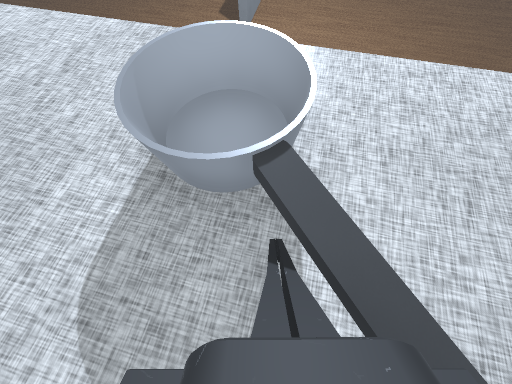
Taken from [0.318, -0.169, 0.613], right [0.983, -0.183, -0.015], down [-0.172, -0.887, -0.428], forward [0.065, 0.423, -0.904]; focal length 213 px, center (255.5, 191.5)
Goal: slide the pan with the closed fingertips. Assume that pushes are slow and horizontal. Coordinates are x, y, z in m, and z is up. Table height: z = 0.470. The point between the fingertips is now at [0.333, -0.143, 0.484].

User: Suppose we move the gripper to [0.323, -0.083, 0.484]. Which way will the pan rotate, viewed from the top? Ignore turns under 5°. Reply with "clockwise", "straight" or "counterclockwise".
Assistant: straight
